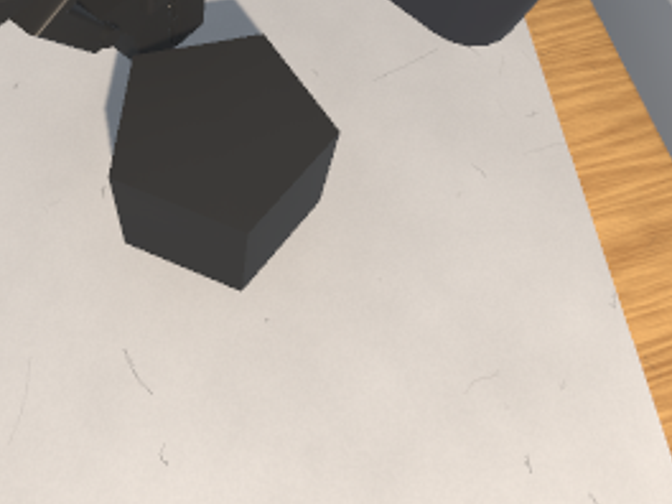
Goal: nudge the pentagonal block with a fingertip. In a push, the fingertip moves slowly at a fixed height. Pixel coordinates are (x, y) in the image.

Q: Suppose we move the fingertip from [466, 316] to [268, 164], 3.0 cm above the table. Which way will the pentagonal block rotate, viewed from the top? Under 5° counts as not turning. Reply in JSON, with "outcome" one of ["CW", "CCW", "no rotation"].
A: {"outcome": "no rotation"}
